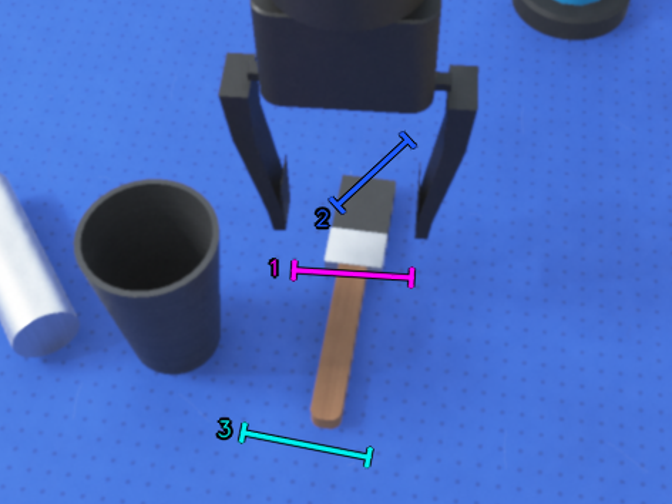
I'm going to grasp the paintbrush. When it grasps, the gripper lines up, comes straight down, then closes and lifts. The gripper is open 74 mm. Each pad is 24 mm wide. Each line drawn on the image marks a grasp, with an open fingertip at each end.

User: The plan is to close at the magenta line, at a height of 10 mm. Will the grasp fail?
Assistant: No
